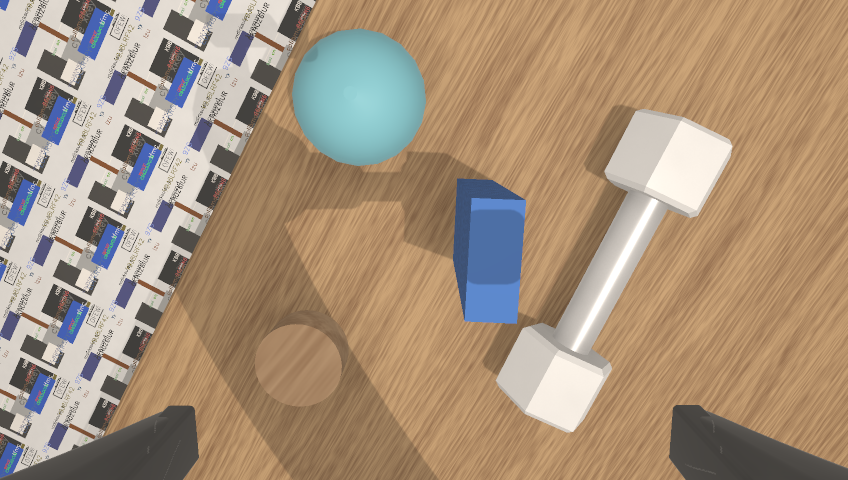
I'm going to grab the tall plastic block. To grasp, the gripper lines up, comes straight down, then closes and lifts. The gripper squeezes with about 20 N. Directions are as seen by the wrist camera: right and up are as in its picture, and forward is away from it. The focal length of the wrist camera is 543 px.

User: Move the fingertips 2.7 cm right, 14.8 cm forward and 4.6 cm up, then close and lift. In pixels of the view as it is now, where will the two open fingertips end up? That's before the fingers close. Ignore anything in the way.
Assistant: (377, 234) and (589, 232)

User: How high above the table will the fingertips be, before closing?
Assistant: 8.4 cm

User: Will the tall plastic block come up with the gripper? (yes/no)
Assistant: yes
